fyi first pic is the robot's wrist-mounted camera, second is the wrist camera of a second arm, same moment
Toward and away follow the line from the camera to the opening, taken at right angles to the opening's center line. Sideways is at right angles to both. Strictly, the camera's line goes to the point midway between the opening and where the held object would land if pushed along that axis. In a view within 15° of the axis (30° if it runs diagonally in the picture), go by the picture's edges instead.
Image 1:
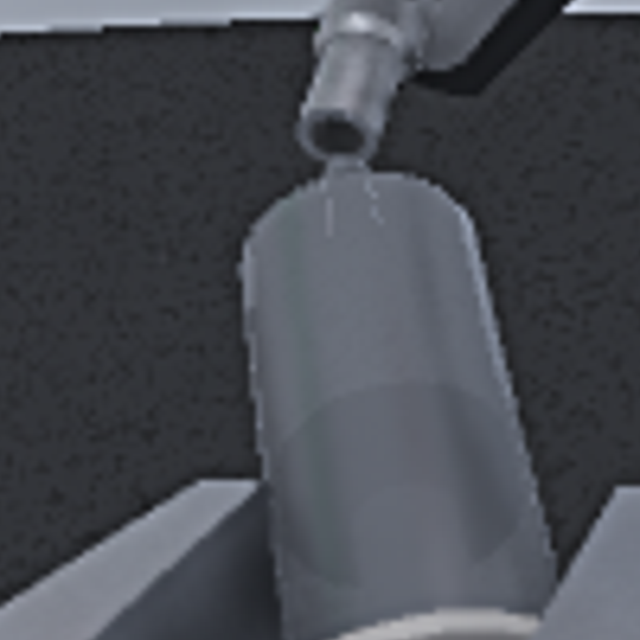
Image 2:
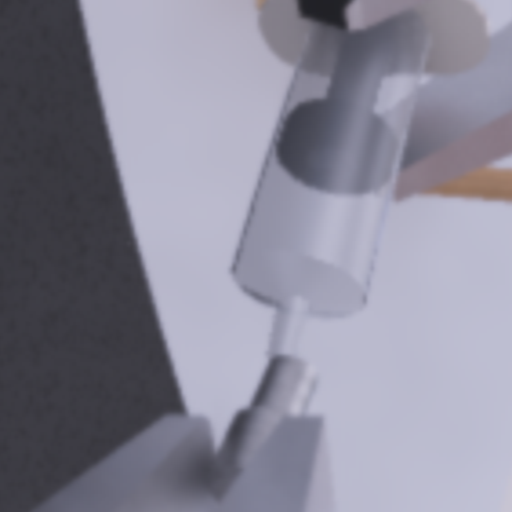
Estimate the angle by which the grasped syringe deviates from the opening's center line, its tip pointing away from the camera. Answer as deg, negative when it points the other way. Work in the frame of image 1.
10.9

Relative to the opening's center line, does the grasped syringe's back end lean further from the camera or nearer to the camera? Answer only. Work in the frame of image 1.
nearer
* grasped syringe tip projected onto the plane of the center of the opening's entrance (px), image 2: x=275, y=370
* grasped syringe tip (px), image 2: x=280, y=359
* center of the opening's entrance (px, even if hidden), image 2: x=292, y=374
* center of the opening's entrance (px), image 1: x=337, y=137

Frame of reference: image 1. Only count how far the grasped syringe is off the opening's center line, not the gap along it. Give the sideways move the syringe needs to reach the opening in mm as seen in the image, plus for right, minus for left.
-2 mm

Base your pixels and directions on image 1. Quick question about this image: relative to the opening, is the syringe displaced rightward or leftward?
It's displaced rightward.
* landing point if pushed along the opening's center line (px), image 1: x=350, y=155
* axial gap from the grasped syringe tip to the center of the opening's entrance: 2 mm
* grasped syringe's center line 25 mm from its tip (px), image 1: x=375, y=357

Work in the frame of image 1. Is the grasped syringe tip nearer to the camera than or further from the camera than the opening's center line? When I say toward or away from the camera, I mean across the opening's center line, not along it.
further

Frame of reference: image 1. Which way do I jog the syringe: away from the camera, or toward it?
toward
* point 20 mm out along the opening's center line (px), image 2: x=329, y=288
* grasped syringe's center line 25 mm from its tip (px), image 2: x=315, y=222

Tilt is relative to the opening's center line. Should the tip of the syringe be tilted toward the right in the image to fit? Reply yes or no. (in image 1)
yes

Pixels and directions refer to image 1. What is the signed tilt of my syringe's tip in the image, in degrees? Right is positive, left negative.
-17.4°
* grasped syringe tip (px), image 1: x=345, y=172

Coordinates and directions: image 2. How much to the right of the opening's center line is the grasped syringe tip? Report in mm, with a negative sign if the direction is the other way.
-3

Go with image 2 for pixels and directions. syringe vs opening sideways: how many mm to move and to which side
3 mm, right

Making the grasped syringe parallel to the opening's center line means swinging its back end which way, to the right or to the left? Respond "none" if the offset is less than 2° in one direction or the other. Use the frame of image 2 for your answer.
right

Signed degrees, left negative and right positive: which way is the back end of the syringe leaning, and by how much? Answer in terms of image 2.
-9.5°
